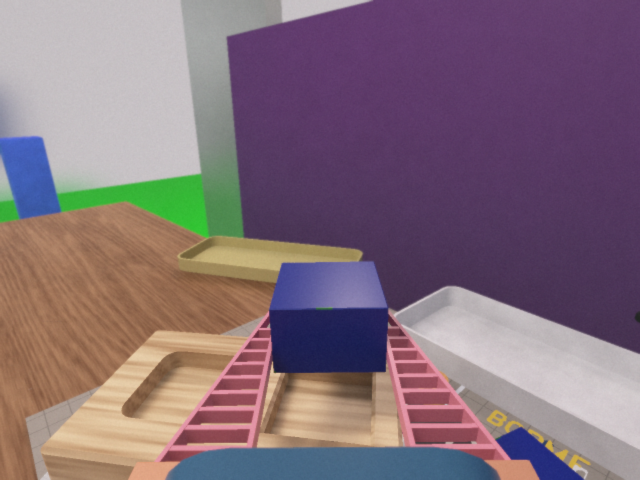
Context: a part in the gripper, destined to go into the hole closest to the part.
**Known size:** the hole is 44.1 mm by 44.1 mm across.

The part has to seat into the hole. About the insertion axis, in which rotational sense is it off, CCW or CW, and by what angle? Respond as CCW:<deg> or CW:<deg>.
CCW:8
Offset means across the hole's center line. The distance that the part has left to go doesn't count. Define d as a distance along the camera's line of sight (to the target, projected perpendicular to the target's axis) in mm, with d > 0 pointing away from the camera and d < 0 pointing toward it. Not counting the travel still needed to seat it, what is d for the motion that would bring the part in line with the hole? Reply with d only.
-1
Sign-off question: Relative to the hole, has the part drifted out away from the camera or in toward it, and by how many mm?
Out away from the camera, 1 mm
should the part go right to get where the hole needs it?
no
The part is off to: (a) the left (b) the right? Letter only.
b
